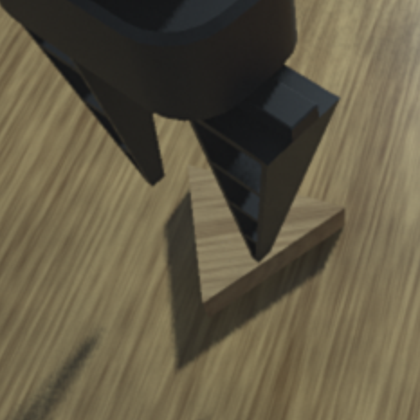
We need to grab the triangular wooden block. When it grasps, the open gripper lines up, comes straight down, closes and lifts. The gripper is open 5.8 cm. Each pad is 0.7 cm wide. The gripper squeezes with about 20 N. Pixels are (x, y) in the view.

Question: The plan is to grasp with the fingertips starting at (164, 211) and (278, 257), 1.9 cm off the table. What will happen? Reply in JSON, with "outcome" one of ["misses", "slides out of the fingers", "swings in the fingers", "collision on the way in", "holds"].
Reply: {"outcome": "misses"}
